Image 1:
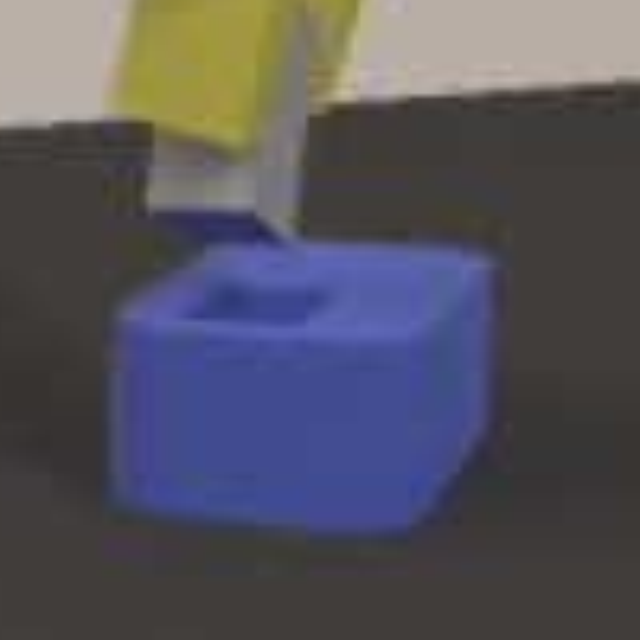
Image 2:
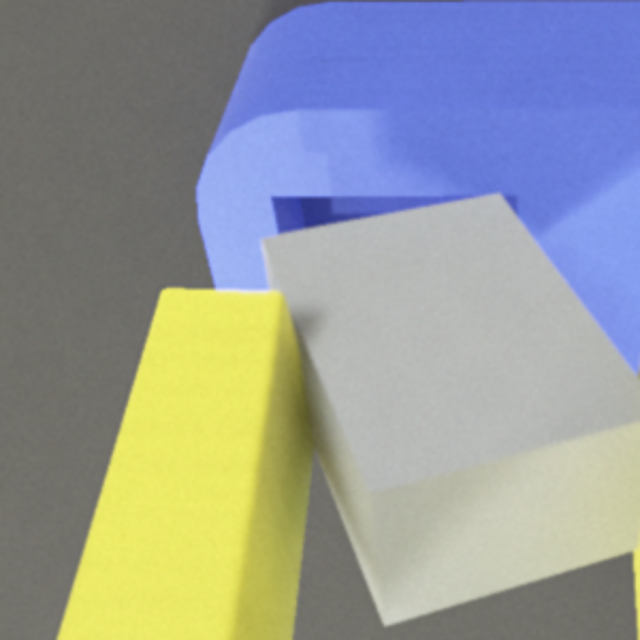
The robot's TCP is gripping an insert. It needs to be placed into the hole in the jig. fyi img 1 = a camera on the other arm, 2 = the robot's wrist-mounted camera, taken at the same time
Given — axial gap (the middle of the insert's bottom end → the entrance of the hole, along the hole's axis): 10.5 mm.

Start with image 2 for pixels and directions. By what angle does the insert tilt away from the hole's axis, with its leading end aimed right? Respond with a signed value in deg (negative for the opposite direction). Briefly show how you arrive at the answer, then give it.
Leading end at (389, 281)
30 mm back along its center line: (505, 492)
If it were straight, that would be at (356, 516)
The difference has a component of 144.8 px right
At about 13.22 px/mm, that's 144.8 / 13.22 = 11.0 mm
Its tail end leans asin(11.0 / 30) = 22° that way, so its leading end points left
Answer: -22
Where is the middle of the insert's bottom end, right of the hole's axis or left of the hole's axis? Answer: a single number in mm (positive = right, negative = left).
-1.0
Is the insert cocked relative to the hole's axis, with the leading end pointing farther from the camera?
Yes
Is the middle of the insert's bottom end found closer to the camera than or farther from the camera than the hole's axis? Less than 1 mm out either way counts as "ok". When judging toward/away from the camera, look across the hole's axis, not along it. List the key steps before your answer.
Image 2: leading end at (389, 281), hole at (401, 265)
Image 1: leading end at (221, 227), hole at (258, 304)
Let g be the gap along the axis, d the offset away from image 2's camera, and s the offset to the right in image 2
s ≈ -1.0 mm
In image 2 it looks 1.6 mm out along the axis: 0.57 g + 0.82 d + 0.01 s = 1.6
In image 1 it looks 10.6 mm out along the axis: 0.98 g - 0.08 d + 0.18 s = 10.6
Solving: g = 10.6 mm, d = -5.4 mm
Answer: Closer
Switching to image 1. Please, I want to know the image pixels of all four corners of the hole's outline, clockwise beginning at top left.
(174, 318), (222, 285), (339, 292), (298, 326)
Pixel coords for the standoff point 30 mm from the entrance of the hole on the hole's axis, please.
(263, 86)
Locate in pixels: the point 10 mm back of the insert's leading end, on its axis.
(228, 156)
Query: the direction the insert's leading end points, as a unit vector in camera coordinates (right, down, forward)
[-0.14, 0.98, -0.14]
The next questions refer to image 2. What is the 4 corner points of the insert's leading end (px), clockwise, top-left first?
(260, 237), (499, 193), (498, 318), (282, 367)
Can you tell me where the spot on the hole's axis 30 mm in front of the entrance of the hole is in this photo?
(375, 468)
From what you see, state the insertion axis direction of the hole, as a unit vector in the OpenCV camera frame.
[-0.01, -0.71, 0.70]
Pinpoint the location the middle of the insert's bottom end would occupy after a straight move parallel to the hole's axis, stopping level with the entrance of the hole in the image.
(397, 220)
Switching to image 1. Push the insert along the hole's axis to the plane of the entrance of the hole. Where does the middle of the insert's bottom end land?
(219, 302)
